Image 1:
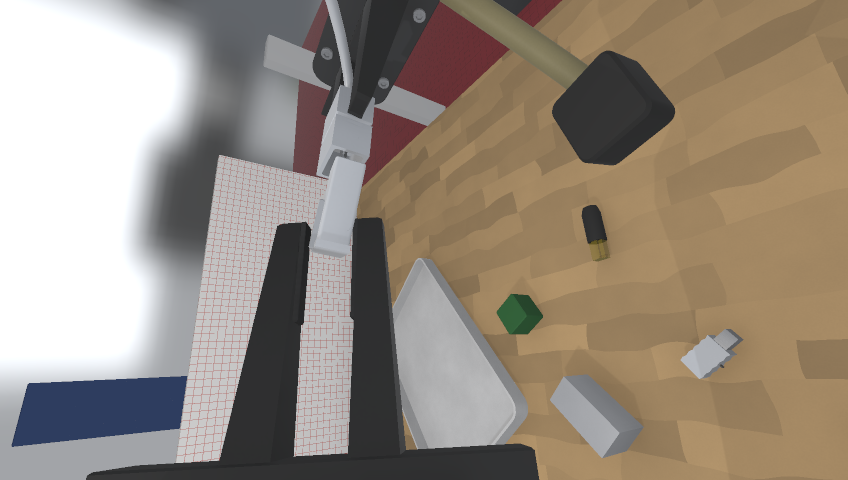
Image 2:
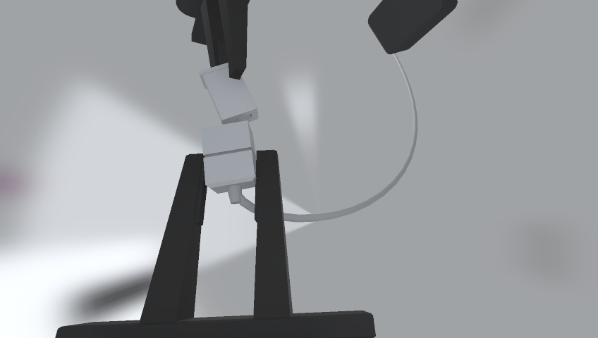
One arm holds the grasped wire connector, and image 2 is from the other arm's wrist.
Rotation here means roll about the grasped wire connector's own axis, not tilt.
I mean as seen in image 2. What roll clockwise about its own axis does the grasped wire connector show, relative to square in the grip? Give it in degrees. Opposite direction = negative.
-22
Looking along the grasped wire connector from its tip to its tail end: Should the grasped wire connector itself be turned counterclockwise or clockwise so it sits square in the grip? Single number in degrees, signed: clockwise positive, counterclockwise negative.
+22
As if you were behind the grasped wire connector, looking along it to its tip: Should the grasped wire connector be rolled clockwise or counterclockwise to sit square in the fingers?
counterclockwise
